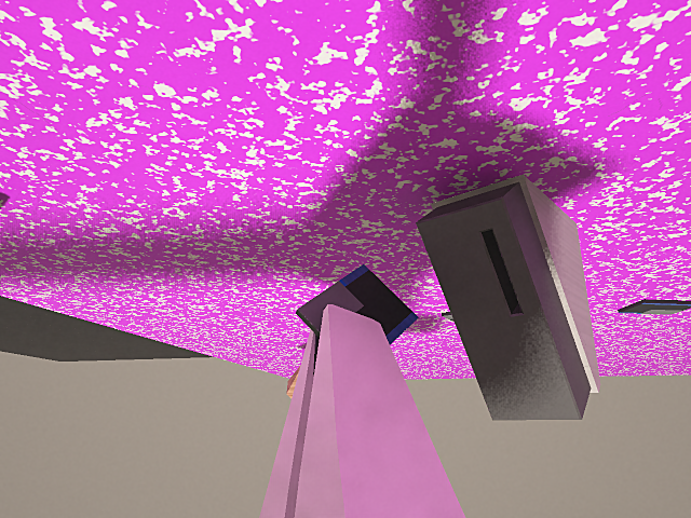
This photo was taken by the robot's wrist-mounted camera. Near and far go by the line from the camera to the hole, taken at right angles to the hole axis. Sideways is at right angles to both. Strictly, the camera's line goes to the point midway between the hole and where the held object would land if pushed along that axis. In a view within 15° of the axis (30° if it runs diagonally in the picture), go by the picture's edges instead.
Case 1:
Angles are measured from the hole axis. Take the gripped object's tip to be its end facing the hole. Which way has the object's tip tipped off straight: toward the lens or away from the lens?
Toward the lens, by 4.4°.
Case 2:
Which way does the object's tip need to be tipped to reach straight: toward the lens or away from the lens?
Away from the lens, by 4.4°.
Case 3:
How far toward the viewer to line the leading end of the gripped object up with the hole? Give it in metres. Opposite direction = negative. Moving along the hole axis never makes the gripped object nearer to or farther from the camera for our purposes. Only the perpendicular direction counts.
+0.0300
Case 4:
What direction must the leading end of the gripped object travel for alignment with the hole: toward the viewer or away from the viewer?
Toward
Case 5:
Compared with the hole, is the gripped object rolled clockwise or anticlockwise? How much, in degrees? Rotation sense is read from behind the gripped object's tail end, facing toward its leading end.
31.6° anticlockwise
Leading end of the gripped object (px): (389, 291)
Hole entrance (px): (501, 273)
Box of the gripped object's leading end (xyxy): [361, 263, 419, 320]
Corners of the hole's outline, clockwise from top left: (480, 232), (491, 230), (521, 313), (510, 315)
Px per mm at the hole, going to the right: 3.8
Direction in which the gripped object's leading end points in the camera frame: [0.59, -0.38, 0.71]
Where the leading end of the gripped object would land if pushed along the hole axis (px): (392, 289)
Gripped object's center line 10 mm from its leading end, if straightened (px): (373, 305)
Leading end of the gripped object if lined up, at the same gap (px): (499, 276)
